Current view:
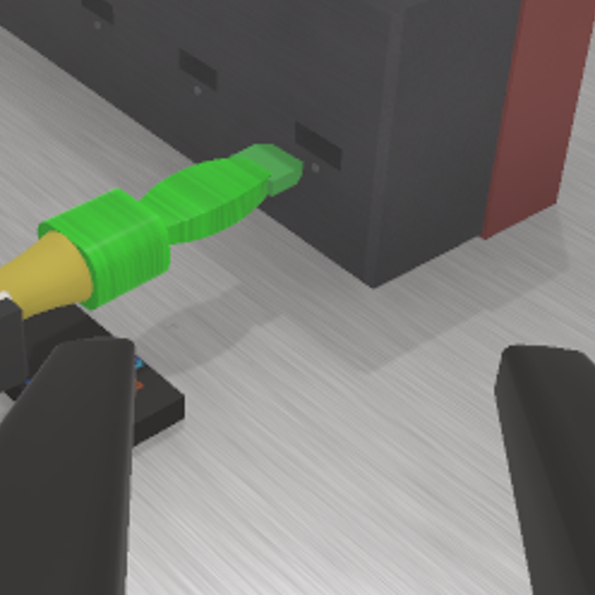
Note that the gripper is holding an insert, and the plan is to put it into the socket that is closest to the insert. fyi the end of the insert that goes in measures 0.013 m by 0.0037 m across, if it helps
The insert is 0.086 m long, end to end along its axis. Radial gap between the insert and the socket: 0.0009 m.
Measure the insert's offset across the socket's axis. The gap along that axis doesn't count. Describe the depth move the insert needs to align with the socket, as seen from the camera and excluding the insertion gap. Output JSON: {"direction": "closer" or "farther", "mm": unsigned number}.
{"direction": "closer", "mm": 2.6}

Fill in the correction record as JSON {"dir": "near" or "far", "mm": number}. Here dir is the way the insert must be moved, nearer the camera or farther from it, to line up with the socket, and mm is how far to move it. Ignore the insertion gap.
{"dir": "near", "mm": 2.6}

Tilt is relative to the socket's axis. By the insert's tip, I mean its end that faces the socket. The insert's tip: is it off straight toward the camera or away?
Away, by 2°.

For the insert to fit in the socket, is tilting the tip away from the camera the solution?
No

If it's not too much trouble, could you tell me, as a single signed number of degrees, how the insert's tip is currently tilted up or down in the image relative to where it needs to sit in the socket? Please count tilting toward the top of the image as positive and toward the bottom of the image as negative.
+2°

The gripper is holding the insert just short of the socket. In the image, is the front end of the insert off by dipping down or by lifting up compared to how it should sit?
up

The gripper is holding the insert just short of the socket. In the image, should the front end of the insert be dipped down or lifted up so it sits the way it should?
down
